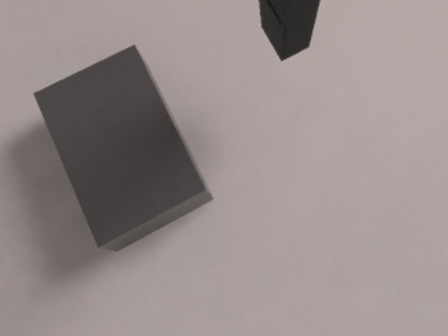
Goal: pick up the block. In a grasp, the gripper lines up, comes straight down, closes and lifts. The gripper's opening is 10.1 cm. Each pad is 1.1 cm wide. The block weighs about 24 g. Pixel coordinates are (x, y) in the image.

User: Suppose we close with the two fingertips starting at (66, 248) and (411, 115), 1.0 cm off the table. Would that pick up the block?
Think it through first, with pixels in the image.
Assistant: Way in: clear.
The fingers overlap it by 0.9 cm from their tips.
They meet a corner or a slope.
That's too steep for friction to hold.
Answer: No
